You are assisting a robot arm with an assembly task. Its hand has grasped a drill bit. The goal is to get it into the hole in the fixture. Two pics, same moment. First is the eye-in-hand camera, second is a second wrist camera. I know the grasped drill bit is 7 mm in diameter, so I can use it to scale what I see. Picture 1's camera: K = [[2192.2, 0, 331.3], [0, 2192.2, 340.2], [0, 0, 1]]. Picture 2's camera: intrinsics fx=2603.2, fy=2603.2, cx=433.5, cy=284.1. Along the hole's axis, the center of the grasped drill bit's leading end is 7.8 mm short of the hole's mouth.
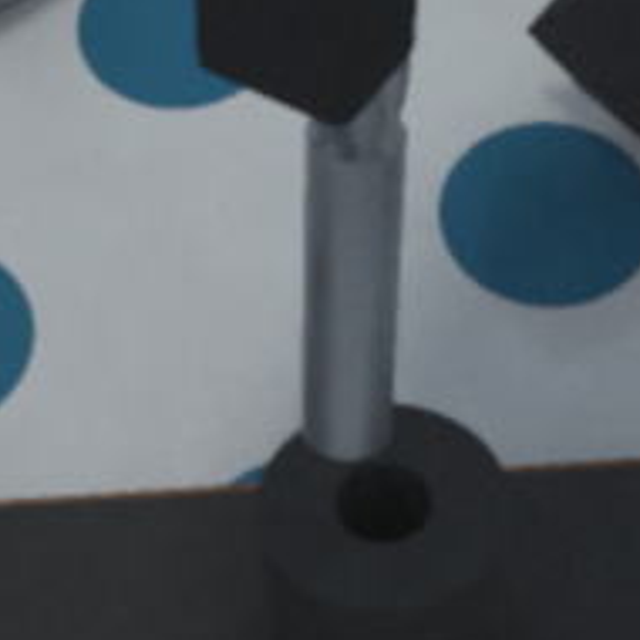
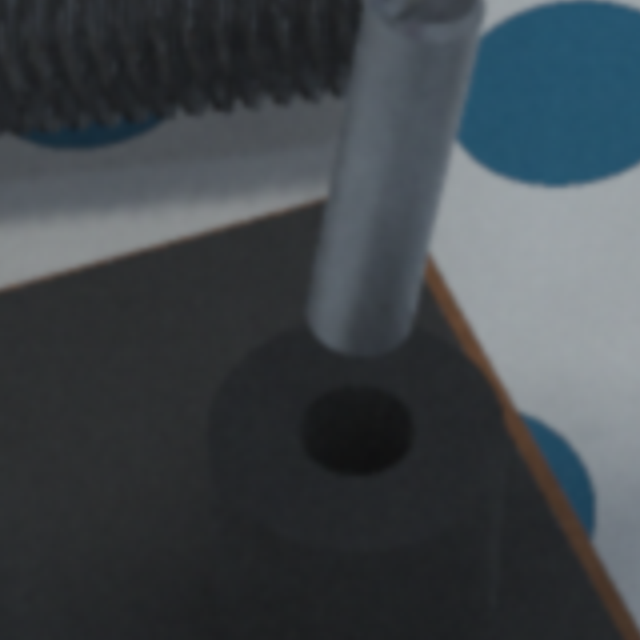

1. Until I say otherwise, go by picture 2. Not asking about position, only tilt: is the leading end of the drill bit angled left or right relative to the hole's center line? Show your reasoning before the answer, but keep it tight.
Leading end at (357, 322)
20 mm back along its center line: (403, 108)
If it were straight, that would be at (358, 103)
The difference has a component of 45.5 px right
At about 16.57 px/mm, that's 45.5 / 16.57 = 2.7 mm
Its back end leans asin(2.7 / 20) = 8° that way, so its leading end points left
Final answer: left
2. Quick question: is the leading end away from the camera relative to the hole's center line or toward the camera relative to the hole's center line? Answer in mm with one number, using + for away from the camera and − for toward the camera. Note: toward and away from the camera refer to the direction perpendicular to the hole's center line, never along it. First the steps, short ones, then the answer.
Picture 2: leading end at (357, 322), hole at (356, 430)
Picture 1: leading end at (346, 433), hole at (383, 502)
Let g be the gap along the axis, d the offset away from picture 2's camera, and s the offset to the right in picture 2
s ≈ 0.0 mm
In picture 2 it looks 7.1 mm out along the axis: 0.63 g + 0.78 d = 7.1
In picture 1 it looks -2.7 mm across the axis (right is positive): -0.95 d + 0.32 s = -2.7
Solving: g = 7.8 mm, d = 2.8 mm
Final answer: 2.8
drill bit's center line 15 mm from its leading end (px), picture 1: (351, 286)
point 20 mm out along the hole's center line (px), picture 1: (378, 339)
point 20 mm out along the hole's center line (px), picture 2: (357, 226)
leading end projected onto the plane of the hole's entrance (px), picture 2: (357, 397)
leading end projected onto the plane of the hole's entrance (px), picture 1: (349, 493)
